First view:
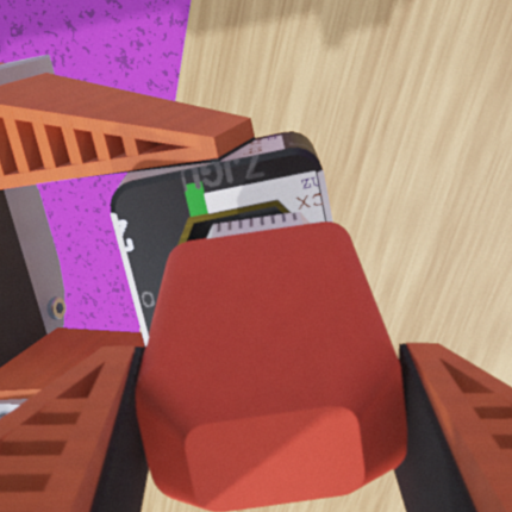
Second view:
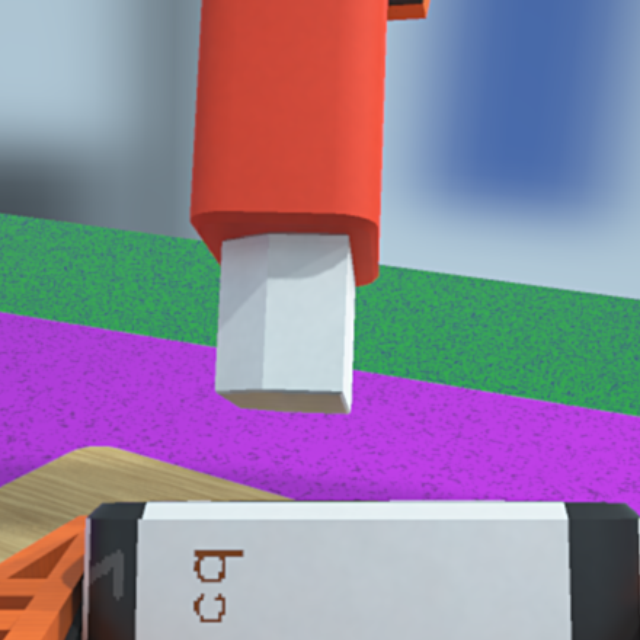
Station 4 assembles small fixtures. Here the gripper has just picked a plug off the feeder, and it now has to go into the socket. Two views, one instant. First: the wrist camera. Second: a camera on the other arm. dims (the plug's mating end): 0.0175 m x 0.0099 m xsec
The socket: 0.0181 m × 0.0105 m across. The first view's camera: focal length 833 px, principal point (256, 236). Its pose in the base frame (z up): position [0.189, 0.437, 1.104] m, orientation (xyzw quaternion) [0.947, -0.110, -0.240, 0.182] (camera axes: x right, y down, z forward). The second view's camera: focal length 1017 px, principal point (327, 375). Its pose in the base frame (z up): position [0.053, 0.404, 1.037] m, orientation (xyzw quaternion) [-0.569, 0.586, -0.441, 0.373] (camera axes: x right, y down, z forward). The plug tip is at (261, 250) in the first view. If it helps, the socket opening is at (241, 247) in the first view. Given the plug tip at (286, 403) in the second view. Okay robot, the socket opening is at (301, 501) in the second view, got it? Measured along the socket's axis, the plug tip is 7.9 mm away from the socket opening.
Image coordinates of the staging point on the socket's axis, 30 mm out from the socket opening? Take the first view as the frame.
(239, 322)
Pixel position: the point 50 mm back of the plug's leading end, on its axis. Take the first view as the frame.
(274, 445)
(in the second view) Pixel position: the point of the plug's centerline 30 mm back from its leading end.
(301, 53)
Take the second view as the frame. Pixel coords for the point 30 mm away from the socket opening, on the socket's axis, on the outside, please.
(302, 129)
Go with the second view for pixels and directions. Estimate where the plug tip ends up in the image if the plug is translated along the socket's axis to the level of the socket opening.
(286, 501)
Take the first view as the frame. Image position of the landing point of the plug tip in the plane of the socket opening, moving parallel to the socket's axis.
(260, 234)
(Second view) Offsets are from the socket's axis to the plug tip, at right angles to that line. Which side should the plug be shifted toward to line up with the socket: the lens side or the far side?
the lens side
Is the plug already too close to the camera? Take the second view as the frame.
No
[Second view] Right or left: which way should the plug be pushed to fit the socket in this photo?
It should be pushed to the right.
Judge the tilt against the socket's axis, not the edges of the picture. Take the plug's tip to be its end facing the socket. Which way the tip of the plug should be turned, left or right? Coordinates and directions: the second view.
It should be turned to the right.
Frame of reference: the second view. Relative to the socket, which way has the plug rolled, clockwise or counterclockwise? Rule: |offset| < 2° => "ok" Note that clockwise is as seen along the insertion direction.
clockwise
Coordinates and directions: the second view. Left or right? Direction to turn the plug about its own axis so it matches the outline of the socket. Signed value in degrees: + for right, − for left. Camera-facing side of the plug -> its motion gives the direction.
3
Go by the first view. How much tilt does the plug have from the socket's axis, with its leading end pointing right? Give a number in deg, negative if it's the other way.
0
